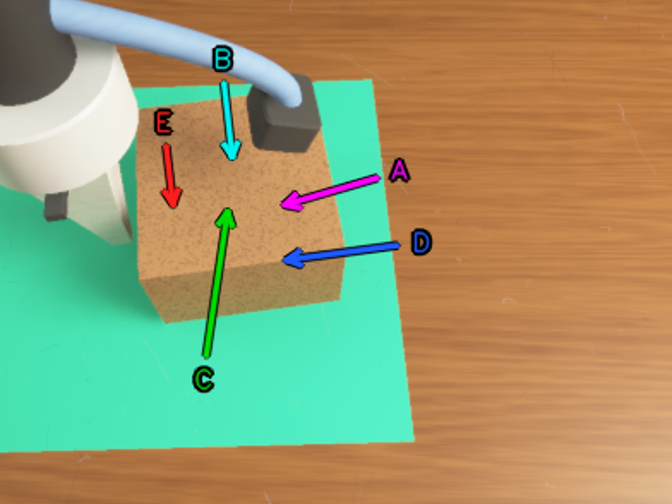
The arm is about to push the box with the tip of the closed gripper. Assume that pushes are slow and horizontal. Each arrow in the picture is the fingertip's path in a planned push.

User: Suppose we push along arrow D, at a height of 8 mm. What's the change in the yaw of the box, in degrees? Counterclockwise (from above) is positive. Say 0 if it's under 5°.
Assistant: -10
